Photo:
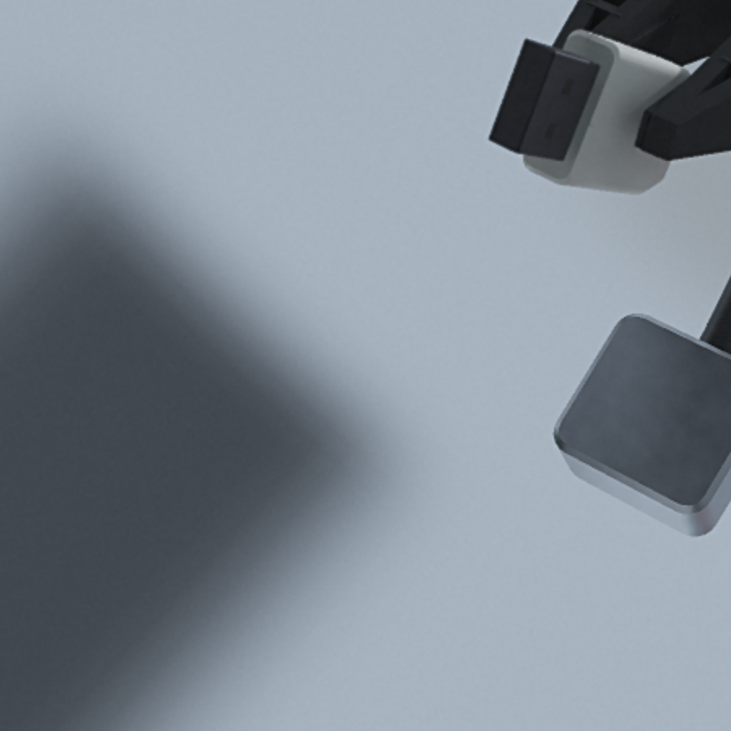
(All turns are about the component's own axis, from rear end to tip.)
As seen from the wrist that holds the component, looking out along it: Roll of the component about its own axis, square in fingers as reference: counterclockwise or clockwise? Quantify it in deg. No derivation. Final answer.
0.0°
